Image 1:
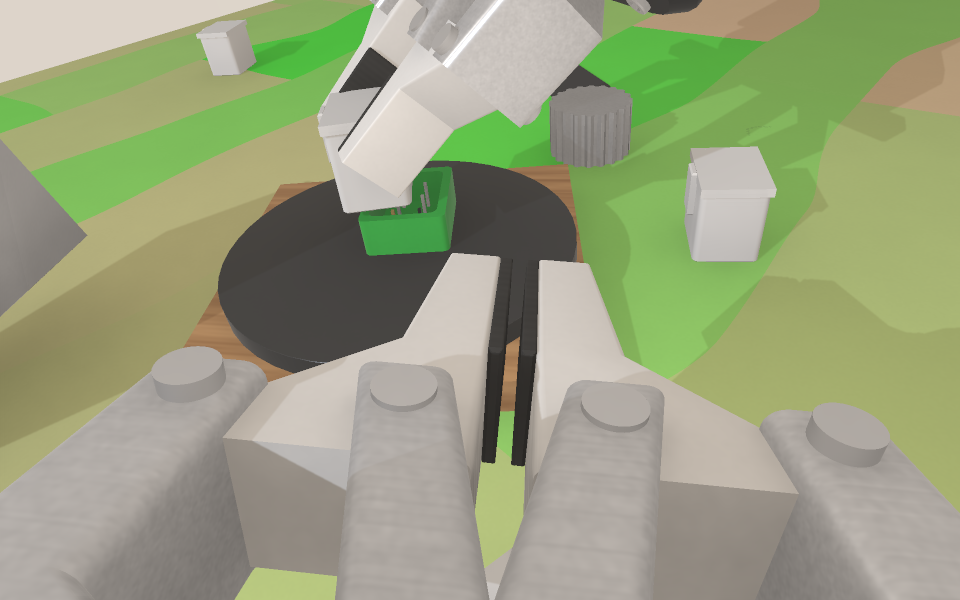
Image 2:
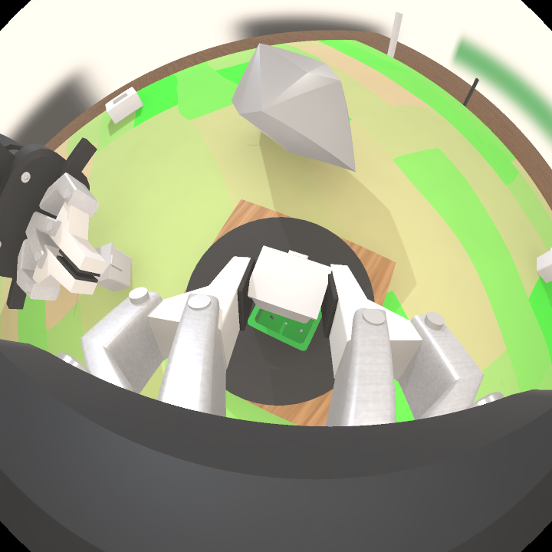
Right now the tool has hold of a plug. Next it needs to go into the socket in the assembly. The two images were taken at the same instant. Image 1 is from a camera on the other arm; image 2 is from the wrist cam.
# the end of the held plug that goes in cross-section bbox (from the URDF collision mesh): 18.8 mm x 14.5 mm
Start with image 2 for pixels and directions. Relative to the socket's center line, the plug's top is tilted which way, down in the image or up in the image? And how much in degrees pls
0°
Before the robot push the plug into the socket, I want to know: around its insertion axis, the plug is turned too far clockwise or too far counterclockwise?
Too far counterclockwise
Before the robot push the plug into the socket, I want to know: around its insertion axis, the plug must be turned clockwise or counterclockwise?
Clockwise
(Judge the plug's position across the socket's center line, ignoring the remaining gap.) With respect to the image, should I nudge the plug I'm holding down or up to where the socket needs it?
down
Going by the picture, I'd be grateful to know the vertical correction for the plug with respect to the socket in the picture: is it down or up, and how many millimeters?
Down, 6.0 mm
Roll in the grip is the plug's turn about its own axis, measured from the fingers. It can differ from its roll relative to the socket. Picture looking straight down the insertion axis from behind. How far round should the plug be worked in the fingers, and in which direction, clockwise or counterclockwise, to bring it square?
14° counterclockwise
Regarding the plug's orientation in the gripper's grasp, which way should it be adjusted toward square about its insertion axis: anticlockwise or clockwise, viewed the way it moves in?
Anticlockwise
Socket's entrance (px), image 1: (407, 192)
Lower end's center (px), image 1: (379, 190)
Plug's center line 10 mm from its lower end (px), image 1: (370, 147)
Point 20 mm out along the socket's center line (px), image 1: (391, 106)
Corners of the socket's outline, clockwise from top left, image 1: (381, 174), (443, 170), (436, 212), (367, 216)
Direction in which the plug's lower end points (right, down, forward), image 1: [0.11, 0.80, 0.59]
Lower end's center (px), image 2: (287, 296)
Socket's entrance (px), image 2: (286, 314)
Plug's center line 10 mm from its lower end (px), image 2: (288, 289)
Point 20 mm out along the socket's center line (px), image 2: (285, 303)
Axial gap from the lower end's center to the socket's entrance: 2.2 mm
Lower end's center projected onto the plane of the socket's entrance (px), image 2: (287, 297)
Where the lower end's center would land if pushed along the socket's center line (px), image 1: (381, 199)
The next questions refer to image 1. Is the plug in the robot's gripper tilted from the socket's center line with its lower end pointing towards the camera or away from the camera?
Towards
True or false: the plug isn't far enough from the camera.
True
